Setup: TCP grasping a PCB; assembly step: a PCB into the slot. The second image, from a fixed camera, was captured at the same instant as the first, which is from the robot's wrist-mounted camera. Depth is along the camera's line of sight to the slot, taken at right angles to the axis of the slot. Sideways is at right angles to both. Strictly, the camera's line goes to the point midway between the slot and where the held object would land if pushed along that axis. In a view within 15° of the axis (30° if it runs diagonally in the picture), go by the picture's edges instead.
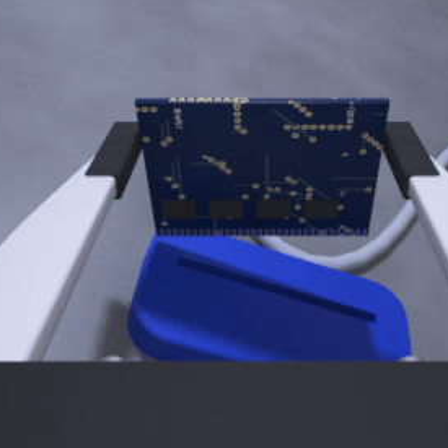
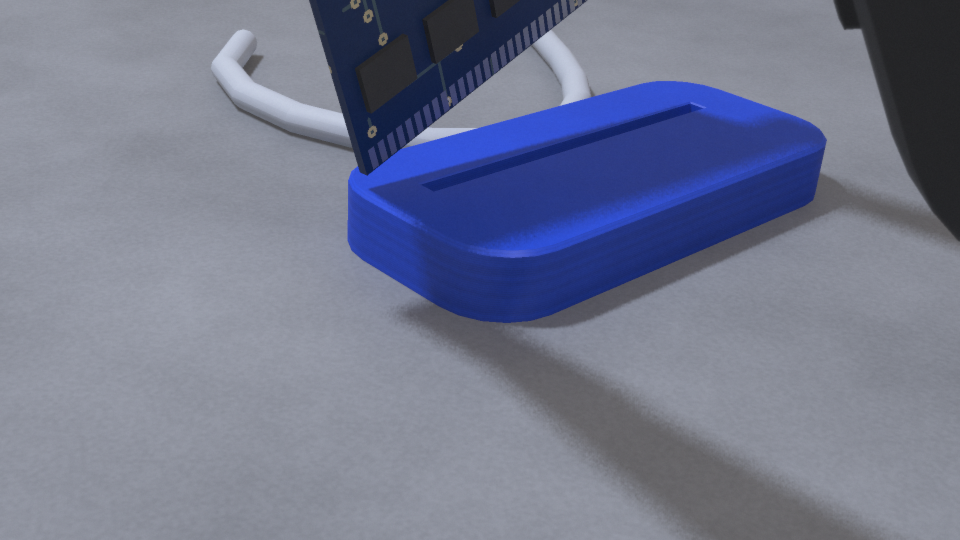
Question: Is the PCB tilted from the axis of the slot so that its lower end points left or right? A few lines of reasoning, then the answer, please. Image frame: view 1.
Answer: Lower end at (262, 234)
50 mm back along its center line: (262, 115)
If it were straight, that would be at (327, 121)
The difference has a component of 57.1 px left
At about 3.79 px/mm, that's 57.1 / 3.79 = 15.1 mm
Its top leans asin(15.1 / 50) = 18° that way, so its lower end points right
Answer: Right
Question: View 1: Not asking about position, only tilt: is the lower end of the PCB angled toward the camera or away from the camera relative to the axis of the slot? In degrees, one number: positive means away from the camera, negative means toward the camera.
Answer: 10
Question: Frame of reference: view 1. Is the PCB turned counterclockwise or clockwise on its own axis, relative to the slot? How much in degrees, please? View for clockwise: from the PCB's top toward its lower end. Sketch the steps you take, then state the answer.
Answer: Across its lower end, its midline runs from (160, 234) to (363, 234)
Matched to the slot, that would run from (162, 227) to (364, 242)
So it's rolled about 5° counterclockwise
Answer: Counterclockwise, 5 degrees
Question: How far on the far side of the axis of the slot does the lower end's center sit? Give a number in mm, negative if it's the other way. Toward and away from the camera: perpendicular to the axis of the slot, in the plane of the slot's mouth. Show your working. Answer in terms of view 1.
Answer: View 1: lower end at (262, 234), slot at (279, 289)
View 2: lower end at (503, 63), slot at (576, 141)
Let g be the gap along the axis, d the offset away from view 1's camera, and s the offset to the right in view 1
s ≈ -13.4 mm
In view 1 it looks 10.1 mm out along the axis: 0.63 g + 0.77 d + 0.04 s = 10.1
In view 2 it looks 11.3 mm out along the axis: 0.93 g + 0.32 d + 0.17 s = 11.3
Solving: g = 13.7 mm, d = 2.6 mm
Answer: 2.6
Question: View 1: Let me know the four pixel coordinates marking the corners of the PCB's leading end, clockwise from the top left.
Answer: (161, 232), (363, 232), (364, 236), (160, 236)
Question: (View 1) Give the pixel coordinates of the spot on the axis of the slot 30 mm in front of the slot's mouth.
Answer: (317, 232)
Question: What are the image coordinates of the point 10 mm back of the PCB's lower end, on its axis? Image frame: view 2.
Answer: (494, 10)
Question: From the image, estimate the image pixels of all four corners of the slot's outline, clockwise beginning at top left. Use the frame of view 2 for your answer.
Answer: (419, 183), (690, 102), (704, 107), (434, 190)
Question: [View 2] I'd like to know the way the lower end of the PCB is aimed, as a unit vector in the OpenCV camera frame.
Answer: [0.16, 0.71, 0.68]
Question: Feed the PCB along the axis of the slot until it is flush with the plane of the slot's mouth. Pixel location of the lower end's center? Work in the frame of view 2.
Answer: (497, 142)
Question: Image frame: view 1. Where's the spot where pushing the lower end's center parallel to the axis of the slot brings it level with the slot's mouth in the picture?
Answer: (247, 259)
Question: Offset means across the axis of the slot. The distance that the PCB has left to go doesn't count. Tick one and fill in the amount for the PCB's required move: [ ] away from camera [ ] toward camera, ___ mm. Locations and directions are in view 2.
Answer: Away from camera, 3.5 mm
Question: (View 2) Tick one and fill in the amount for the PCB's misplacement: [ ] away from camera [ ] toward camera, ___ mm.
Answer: Toward camera, 3.5 mm
